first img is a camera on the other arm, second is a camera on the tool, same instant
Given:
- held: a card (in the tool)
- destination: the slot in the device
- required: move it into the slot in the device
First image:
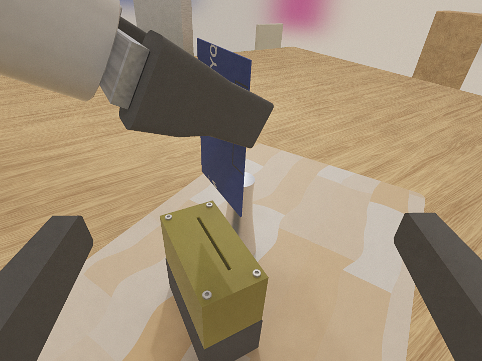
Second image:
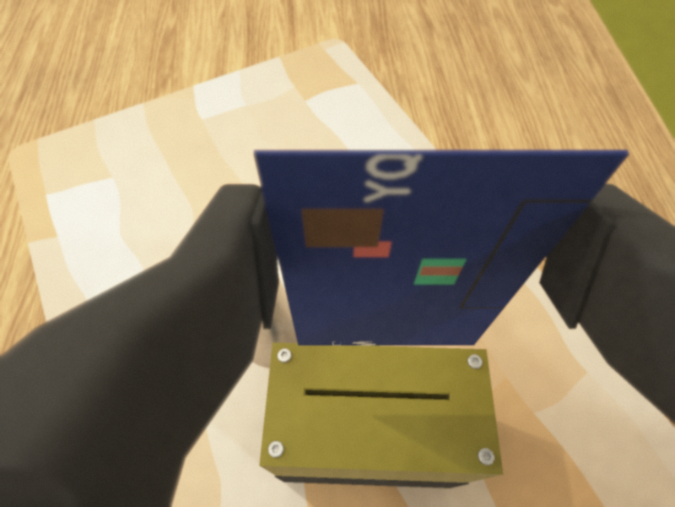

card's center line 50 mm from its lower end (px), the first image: [220, 118]
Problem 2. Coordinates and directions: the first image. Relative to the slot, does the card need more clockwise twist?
Yes.
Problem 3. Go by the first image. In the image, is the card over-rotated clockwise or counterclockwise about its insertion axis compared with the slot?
counterclockwise
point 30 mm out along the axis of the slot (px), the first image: [211, 208]
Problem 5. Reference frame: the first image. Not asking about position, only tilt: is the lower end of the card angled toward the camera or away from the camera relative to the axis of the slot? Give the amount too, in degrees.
0°
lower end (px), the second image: [385, 344]
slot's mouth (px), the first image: [212, 240]
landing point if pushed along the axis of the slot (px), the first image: [219, 237]
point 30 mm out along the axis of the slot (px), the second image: [384, 373]
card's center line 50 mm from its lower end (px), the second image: [407, 268]
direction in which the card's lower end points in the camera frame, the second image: [0.00, 0.50, 0.87]
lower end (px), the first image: [219, 192]
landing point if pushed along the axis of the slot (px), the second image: [376, 379]
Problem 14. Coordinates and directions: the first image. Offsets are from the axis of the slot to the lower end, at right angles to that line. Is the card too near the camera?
No
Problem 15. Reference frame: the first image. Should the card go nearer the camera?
Yes
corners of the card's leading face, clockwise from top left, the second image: [302, 343], [468, 343], [469, 345], [302, 345]
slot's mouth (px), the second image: [377, 394]
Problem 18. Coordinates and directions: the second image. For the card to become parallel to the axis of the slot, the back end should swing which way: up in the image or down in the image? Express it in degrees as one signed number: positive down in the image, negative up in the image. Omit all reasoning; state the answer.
0
